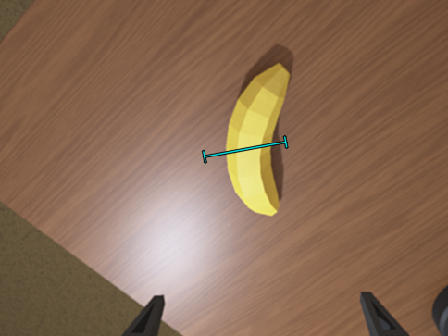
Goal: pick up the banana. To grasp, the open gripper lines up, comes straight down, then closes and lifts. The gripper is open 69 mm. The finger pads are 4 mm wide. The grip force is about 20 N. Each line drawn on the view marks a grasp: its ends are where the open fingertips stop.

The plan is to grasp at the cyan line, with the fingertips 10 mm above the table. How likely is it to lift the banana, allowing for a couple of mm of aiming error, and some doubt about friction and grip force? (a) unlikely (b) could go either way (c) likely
c
